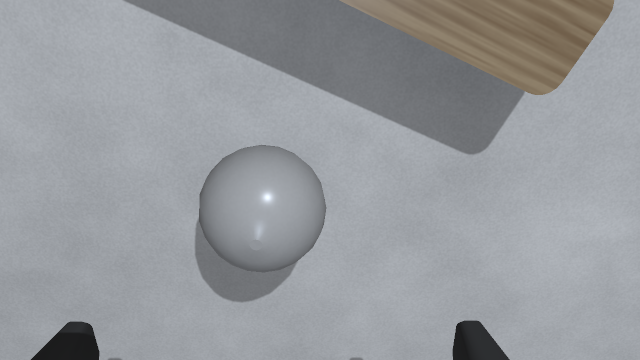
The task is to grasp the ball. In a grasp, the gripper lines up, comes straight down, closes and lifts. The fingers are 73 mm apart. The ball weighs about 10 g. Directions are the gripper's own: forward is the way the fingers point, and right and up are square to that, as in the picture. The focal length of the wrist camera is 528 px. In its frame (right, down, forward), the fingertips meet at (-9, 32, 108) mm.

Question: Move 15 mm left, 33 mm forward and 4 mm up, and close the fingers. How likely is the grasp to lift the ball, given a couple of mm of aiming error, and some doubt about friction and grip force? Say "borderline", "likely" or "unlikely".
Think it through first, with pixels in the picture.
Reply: Open fingertips: (80, 232) and (367, 230)
Their height above the table: 19 mm
Way in: clear.
The fingers overlap it by 13 mm from their tips.
Width at the pads: 30 mm
Once gripped, the pads press on it about 15° from head-on.
Weight: about 10 g
Center of mass: (262, 208), 5 mm horizontally from the middle of where it's gripped
The pads can hold that.
Answer: likely
